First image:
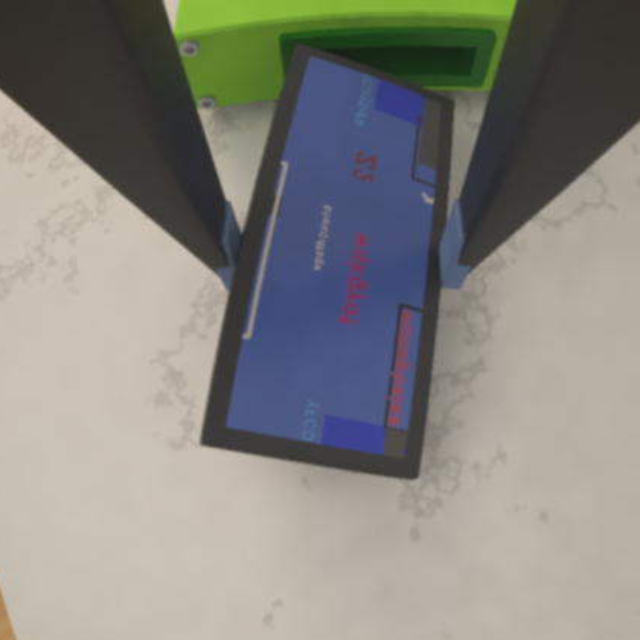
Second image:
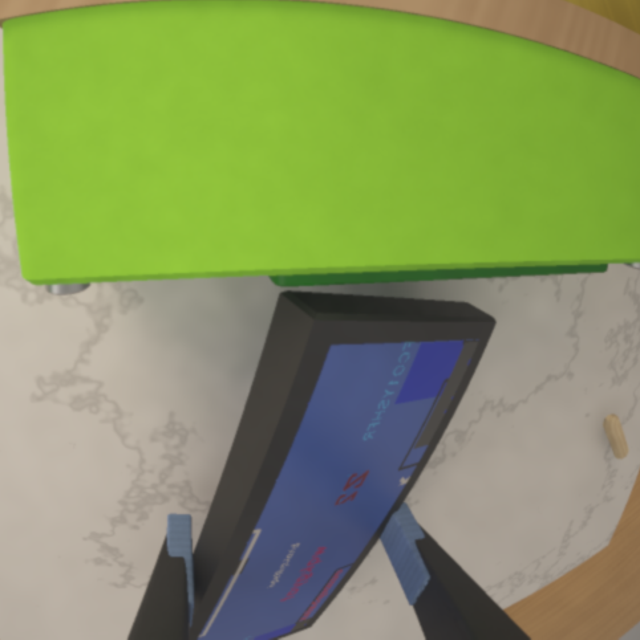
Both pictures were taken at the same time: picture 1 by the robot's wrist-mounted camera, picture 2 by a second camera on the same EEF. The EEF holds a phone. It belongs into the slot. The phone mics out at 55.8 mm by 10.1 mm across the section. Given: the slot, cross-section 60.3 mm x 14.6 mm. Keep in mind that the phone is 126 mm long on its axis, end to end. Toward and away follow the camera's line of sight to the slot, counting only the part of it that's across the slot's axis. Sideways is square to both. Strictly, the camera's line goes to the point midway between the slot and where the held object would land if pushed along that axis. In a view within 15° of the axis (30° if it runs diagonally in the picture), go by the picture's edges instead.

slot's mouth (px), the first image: x=389, y=61
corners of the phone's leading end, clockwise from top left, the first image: x=299, y=43, x=451, y=99, x=439, y=112, x=292, y=60
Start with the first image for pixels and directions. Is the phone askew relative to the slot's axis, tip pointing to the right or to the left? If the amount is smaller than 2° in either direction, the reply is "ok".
right
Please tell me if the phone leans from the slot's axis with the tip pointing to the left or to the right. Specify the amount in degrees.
right, 14°
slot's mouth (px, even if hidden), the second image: x=444, y=258
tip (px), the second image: x=411, y=306
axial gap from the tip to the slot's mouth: 9.1 mm
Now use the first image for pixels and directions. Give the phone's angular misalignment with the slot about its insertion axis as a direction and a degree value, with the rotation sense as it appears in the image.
clockwise 20 deg
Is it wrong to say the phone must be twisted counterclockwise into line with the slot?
No
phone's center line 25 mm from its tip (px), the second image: x=366, y=414
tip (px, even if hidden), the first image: x=373, y=77
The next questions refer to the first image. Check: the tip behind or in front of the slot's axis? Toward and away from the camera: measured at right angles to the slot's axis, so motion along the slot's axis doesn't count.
in front
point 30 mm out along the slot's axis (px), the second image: x=422, y=396
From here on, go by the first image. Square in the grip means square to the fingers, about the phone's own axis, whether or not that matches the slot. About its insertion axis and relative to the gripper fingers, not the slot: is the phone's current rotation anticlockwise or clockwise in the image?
clockwise
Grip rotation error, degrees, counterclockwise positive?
-20°
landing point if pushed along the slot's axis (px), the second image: x=416, y=259
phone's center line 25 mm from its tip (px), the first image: x=364, y=131
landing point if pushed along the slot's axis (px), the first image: x=370, y=61
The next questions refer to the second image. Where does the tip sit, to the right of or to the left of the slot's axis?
left
